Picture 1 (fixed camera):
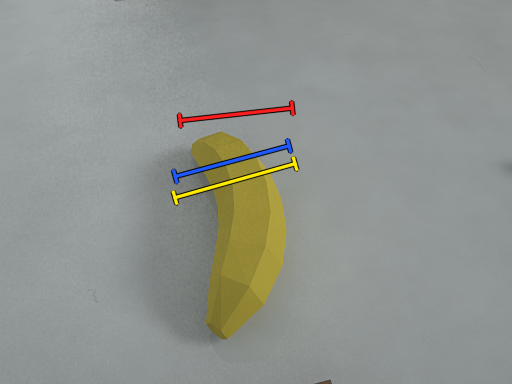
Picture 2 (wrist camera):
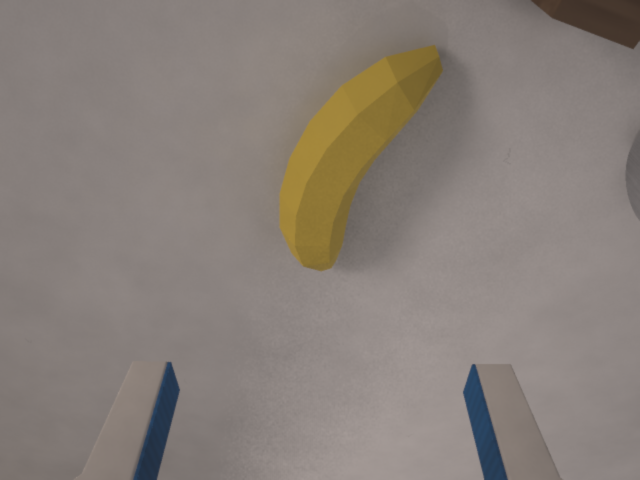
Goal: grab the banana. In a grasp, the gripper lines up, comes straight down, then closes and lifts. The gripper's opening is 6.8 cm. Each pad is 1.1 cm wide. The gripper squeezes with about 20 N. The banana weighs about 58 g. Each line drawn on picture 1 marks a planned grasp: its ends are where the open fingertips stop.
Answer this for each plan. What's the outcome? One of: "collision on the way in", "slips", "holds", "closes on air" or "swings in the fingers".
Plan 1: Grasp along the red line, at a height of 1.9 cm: closes on air
